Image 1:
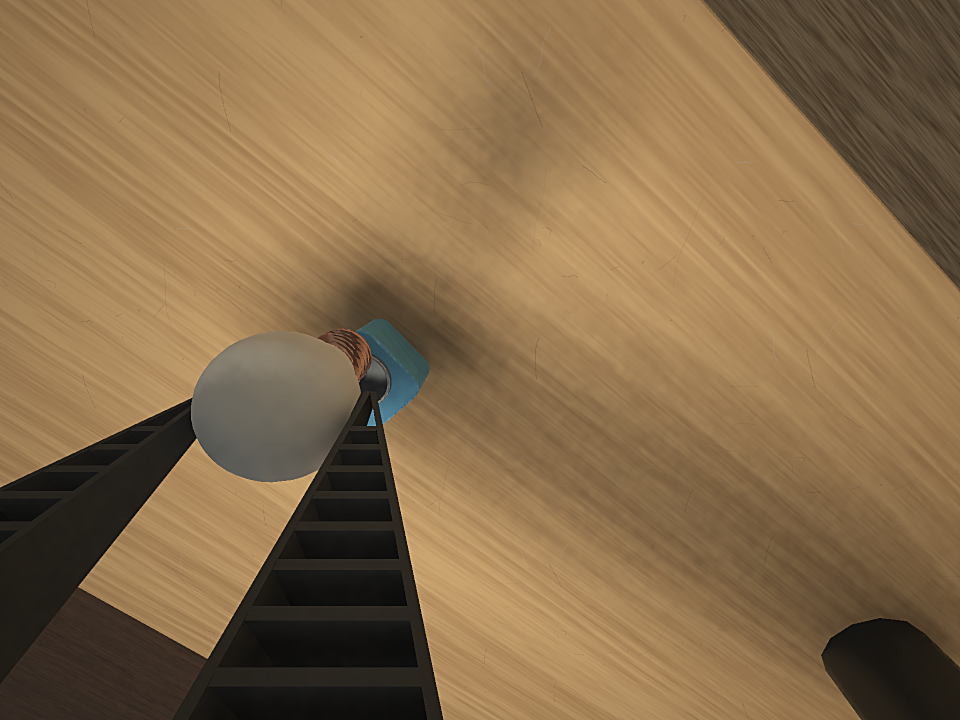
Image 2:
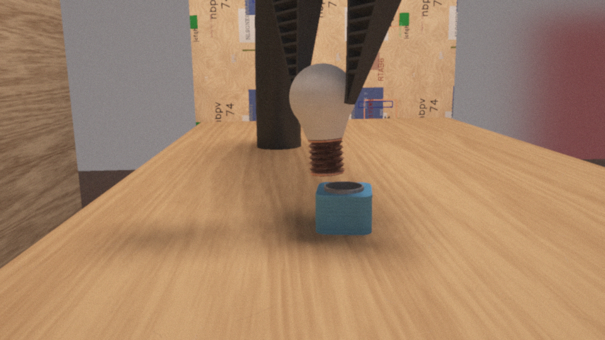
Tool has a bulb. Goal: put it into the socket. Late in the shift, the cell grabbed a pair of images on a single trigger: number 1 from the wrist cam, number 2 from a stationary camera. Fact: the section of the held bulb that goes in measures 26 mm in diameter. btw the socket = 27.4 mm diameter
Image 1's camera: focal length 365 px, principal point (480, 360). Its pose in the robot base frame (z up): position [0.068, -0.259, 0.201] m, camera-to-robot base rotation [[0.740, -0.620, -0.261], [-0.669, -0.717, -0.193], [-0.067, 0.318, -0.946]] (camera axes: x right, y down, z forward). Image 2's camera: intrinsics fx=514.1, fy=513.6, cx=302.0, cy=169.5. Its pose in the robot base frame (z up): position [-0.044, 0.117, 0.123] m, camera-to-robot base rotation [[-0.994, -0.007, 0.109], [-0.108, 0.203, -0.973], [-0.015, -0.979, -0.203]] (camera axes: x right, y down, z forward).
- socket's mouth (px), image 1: (360, 380)
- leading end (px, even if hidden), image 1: (345, 354)
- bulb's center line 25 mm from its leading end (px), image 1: (323, 372)
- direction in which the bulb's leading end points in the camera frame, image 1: [0.00, -0.30, 0.95]
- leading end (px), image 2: (327, 173)
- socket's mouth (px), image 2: (343, 185)
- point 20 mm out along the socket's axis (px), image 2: (343, 159)
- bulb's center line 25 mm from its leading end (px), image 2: (325, 139)
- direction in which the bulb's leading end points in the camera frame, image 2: [0.07, 0.98, 0.16]
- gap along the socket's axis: 12.3 mm
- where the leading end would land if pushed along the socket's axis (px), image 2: (327, 189)
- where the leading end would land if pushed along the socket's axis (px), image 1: (355, 347)
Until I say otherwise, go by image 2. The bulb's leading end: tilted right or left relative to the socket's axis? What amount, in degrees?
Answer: 3 deg right
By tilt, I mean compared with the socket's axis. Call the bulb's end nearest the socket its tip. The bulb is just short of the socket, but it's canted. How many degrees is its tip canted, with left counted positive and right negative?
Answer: -3°
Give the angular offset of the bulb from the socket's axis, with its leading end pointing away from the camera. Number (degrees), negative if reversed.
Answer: -2
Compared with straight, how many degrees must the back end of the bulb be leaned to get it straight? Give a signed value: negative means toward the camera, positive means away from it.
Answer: -2°
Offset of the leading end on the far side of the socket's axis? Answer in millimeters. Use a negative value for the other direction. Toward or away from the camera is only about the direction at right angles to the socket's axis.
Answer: -13.3
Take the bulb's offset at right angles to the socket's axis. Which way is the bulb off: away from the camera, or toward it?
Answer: toward
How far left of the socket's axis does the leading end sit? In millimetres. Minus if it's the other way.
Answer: 12.1
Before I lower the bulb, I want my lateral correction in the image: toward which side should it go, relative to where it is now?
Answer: The right.
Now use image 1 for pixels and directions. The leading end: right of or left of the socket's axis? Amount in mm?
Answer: 0.8 mm left
